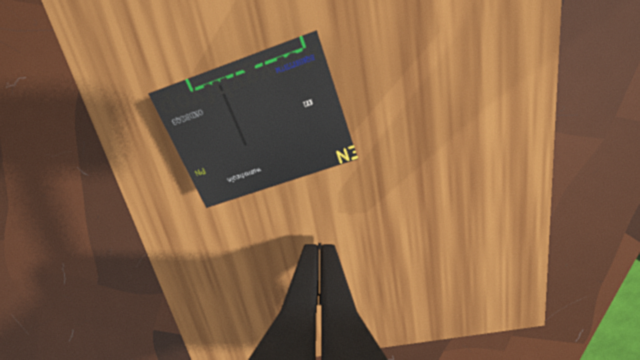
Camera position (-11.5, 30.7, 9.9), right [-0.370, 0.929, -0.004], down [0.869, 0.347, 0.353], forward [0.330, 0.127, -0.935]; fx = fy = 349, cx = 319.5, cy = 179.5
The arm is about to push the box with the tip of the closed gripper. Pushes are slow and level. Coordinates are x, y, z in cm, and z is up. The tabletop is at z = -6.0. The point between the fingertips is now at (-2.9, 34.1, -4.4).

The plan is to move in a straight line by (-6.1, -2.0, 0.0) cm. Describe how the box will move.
It slides, and turns counterclockwise by about 30° (seen from above).
